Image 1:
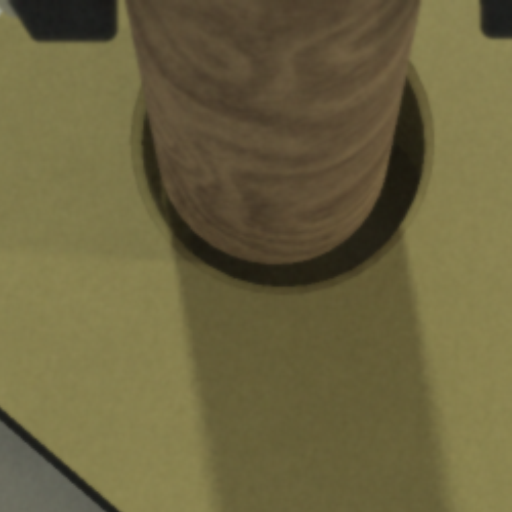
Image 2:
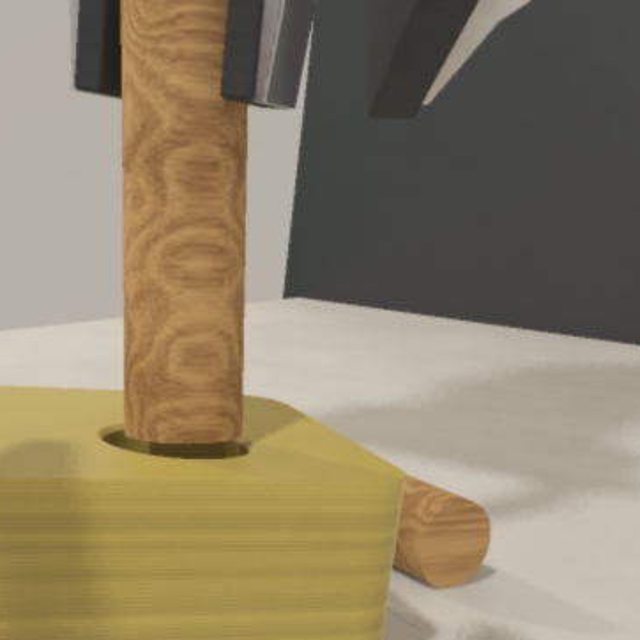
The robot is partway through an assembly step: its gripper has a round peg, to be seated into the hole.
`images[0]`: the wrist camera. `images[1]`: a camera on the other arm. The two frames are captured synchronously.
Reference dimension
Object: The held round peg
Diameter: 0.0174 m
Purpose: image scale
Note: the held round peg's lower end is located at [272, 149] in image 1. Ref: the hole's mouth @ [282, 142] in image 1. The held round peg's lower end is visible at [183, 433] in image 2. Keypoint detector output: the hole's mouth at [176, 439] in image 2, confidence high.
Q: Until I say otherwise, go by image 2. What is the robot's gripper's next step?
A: Tilt the round peg's rear end 4.8° right and 2.8° to the near side, pivoting on its tip. Then push it straight in.
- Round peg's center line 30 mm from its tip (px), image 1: [272, 13]
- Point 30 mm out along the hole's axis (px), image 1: [237, 6]
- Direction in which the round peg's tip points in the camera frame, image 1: [-0.11, -0.01, 0.99]
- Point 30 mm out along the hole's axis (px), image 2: [194, 231]
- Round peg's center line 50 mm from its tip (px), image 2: [185, 73]
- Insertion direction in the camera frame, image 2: [-0.09, 0.96, 0.27]
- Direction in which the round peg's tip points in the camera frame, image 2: [-0.01, 0.97, 0.23]
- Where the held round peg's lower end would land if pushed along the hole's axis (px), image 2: [182, 439]
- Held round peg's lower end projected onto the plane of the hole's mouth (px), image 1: [274, 152]
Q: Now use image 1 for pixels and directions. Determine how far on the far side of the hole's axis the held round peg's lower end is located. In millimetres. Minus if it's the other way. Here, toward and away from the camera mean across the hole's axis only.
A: -0.5
